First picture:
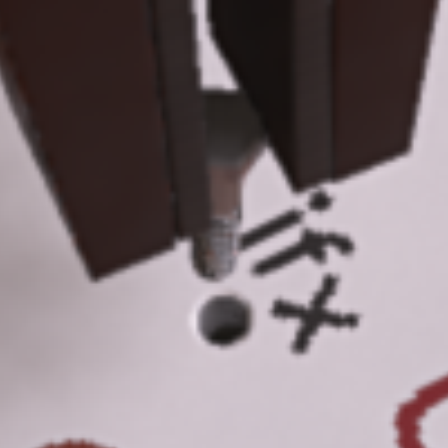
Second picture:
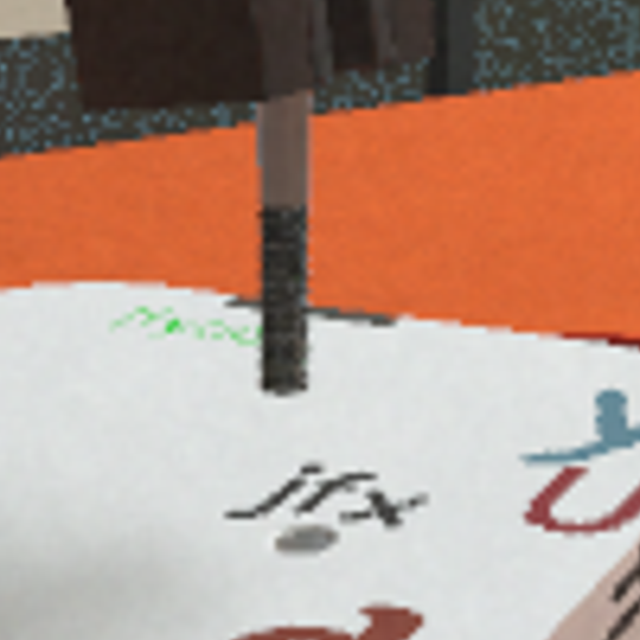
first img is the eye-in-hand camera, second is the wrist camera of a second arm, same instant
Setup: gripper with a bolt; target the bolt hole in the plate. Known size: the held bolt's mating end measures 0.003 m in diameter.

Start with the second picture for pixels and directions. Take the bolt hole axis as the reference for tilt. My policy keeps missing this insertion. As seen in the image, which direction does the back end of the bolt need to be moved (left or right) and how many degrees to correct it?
Left, 3 degrees
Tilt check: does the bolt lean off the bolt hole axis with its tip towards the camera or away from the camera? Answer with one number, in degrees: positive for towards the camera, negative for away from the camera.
5
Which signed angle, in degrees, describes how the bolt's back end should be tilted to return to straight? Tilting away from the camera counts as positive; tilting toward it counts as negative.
-5°
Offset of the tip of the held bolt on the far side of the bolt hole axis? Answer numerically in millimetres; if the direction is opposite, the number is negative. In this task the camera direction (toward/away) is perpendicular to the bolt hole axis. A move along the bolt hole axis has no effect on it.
1
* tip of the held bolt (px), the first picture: (214, 260)
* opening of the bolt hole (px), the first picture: (222, 319)
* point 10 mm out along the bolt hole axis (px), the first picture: (210, 274)
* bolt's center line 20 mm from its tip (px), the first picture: (220, 131)
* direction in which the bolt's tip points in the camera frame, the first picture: [-0.06, 0.43, 0.90]
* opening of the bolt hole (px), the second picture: (301, 539)
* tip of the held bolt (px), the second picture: (284, 389)
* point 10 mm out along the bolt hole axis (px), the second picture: (293, 378)
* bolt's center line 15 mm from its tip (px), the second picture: (283, 132)
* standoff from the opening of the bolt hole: 9 mm
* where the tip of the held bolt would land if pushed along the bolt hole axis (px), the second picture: (291, 532)
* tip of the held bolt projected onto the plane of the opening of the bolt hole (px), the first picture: (224, 301)
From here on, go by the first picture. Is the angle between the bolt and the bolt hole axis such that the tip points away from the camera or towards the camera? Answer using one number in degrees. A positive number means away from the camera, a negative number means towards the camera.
-1
